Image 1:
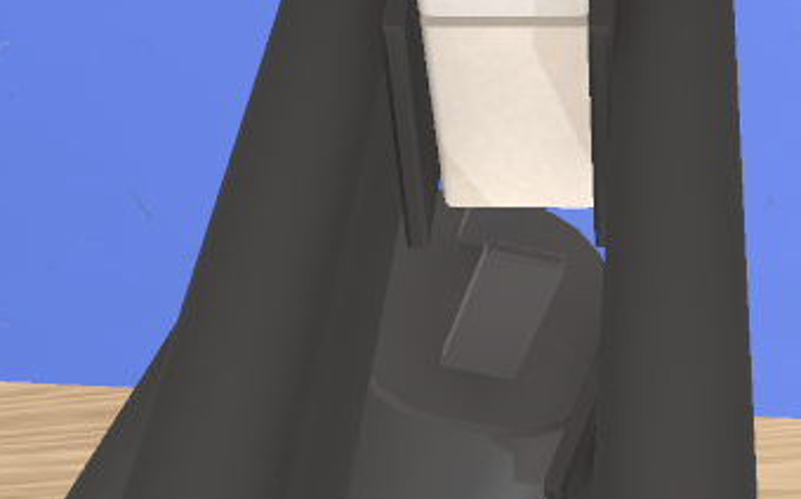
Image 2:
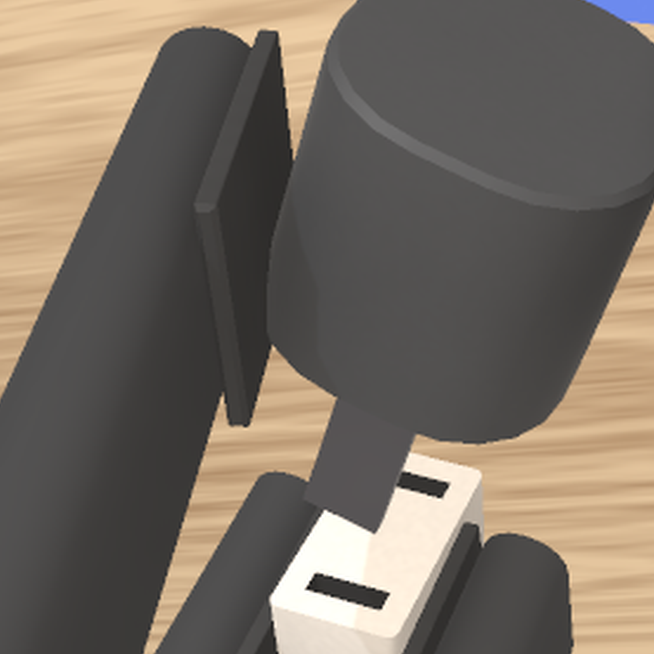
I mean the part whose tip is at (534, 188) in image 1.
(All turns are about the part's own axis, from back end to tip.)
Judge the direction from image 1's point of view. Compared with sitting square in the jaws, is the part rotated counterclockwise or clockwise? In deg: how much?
Counterclockwise, 17°
